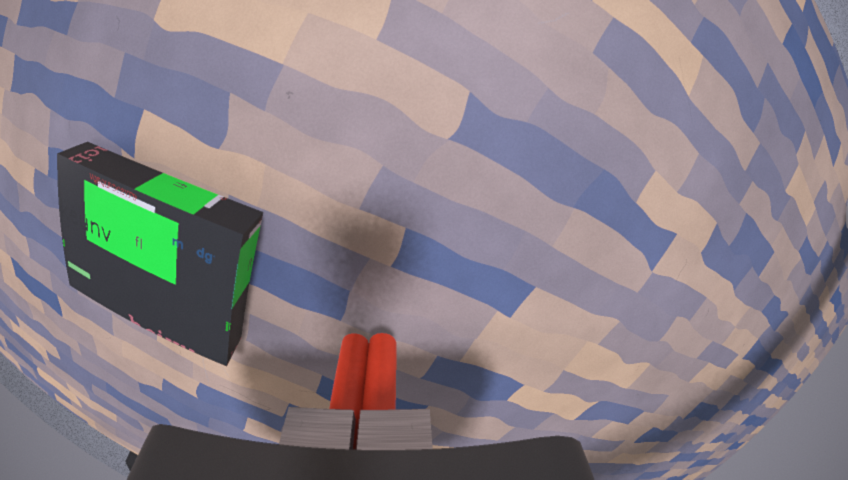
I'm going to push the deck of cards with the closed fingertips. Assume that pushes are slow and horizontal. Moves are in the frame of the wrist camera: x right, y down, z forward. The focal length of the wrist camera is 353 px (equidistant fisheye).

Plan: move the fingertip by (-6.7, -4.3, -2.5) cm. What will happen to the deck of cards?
It slides, and turns counterclockwise by about 15° (seen from above).
